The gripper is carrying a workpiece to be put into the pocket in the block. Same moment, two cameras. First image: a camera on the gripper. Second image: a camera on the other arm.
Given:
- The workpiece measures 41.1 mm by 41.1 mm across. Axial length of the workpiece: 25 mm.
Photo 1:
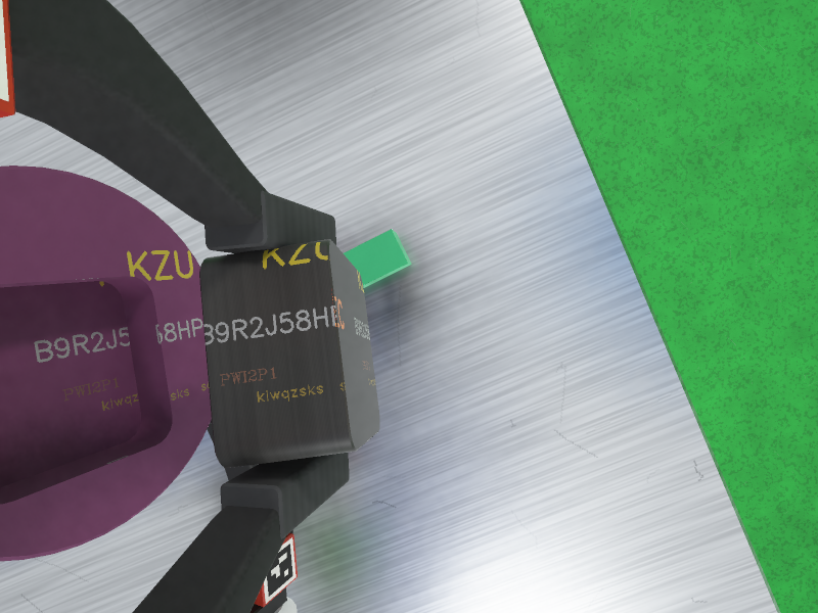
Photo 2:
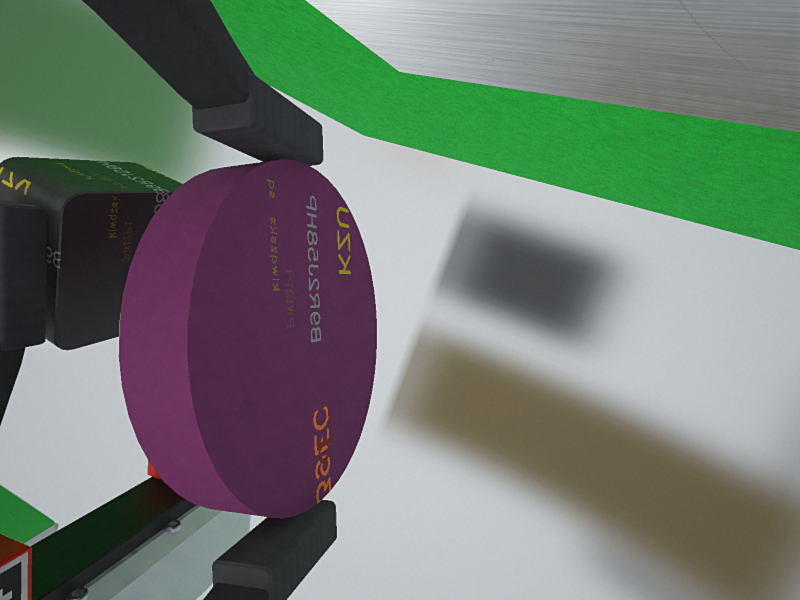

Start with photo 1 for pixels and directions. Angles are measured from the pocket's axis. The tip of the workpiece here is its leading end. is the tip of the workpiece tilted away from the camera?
no

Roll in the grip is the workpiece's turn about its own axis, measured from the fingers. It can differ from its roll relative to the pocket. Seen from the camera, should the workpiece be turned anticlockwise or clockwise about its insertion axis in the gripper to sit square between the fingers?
Anticlockwise

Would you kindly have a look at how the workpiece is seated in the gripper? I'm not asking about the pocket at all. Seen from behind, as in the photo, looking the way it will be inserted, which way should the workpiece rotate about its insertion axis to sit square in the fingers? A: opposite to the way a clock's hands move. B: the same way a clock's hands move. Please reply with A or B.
A

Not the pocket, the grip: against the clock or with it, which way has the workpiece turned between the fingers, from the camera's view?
with

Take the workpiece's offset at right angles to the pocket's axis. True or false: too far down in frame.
False

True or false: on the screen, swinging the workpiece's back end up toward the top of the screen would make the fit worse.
True

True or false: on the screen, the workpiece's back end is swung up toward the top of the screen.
True

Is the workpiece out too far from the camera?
Yes

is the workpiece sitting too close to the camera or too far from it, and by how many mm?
too far from the camera, 19.2 mm

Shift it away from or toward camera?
Toward

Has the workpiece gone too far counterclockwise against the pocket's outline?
No

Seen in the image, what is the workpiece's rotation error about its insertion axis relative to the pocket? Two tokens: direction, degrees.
clockwise 11
